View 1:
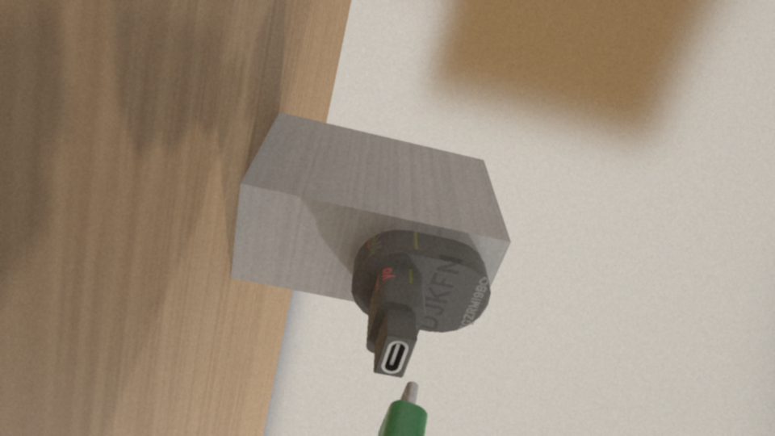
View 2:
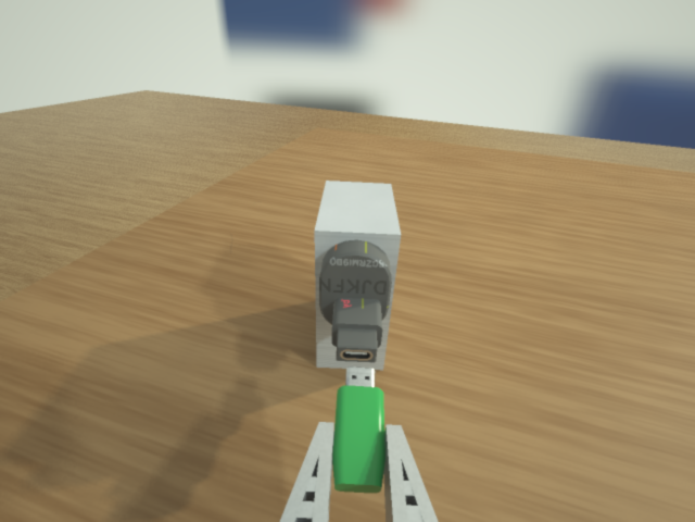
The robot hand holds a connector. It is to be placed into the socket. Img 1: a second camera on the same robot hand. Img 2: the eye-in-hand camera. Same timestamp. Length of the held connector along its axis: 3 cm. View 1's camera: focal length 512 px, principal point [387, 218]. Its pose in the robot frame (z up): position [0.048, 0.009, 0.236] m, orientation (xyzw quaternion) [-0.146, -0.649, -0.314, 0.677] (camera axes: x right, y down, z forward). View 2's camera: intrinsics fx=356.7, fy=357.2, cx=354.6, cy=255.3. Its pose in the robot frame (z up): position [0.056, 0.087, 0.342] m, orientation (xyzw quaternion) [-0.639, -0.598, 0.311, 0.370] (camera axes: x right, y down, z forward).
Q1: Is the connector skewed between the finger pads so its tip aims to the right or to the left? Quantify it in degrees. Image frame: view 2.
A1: 0.5 degrees right
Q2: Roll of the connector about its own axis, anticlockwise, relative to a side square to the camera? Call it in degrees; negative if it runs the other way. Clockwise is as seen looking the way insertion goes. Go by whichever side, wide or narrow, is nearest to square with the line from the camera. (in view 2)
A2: -4.1
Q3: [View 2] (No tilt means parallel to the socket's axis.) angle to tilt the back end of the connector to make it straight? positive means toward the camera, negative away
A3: +10.5°
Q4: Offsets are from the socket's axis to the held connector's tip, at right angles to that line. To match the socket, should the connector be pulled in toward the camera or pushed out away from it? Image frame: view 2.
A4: Pushed out
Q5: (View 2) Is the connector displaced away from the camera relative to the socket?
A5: No
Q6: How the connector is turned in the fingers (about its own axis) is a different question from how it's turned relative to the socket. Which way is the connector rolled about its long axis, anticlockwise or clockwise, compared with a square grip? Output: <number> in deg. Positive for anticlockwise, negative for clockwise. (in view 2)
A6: -1.7
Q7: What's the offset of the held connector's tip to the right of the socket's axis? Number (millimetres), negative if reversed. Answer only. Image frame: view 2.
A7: 1
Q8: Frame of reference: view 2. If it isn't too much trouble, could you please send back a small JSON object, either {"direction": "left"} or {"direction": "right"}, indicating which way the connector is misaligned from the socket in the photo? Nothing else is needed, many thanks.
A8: {"direction": "right"}
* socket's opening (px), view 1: [394, 357]
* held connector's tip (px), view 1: [408, 394]
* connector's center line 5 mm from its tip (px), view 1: [404, 413]
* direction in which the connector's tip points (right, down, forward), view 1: [0.19, -0.48, 0.86]
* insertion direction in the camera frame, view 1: [0.02, -0.53, 0.85]
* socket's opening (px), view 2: [356, 355]
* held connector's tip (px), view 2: [360, 369]
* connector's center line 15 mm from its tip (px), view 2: [359, 422]
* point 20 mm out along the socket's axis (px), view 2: [355, 413]
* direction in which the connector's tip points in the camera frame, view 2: [0.03, -0.68, 0.73]
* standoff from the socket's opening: 8 mm
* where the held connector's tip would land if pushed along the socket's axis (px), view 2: [360, 347]
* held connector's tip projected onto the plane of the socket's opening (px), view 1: [407, 363]
